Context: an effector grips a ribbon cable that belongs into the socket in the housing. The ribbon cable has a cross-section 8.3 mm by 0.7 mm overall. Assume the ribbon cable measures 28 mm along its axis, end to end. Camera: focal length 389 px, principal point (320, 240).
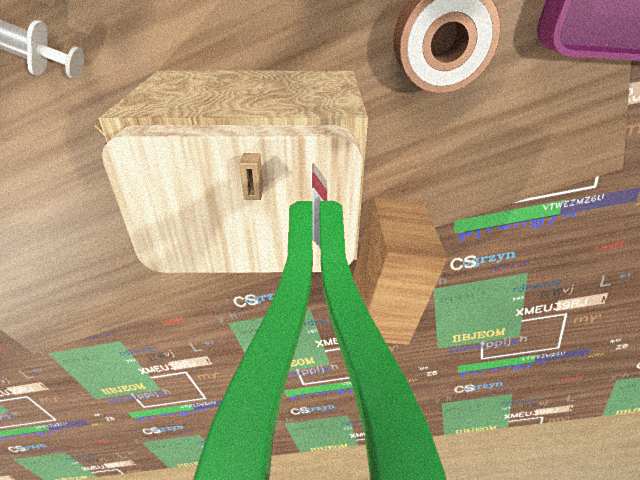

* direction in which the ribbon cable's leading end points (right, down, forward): [-0.01, -0.79, 0.61]
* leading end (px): (319, 172)
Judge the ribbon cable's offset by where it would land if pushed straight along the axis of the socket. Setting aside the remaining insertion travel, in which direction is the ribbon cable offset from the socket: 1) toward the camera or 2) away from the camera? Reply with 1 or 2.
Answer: 1
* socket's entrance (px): (250, 182)
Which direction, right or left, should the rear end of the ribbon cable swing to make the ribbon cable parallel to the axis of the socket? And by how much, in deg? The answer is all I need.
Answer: left, 2°
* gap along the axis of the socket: 8 mm
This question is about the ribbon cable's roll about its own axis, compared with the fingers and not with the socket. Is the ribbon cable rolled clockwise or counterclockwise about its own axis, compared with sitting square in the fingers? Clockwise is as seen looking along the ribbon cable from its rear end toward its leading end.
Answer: counterclockwise
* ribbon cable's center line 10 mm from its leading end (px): (320, 197)
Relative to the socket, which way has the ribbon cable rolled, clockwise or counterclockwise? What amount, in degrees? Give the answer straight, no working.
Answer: counterclockwise, 28°
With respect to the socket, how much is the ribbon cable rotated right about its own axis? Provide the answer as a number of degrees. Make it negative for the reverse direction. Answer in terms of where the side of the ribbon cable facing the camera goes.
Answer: -28
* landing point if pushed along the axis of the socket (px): (319, 160)
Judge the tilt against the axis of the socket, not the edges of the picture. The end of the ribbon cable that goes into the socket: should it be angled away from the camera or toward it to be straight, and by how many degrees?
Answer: Away from the camera, 15°
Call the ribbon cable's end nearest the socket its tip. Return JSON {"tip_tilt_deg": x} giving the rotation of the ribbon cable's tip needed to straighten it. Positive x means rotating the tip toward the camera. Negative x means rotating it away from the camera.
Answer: {"tip_tilt_deg": -15}
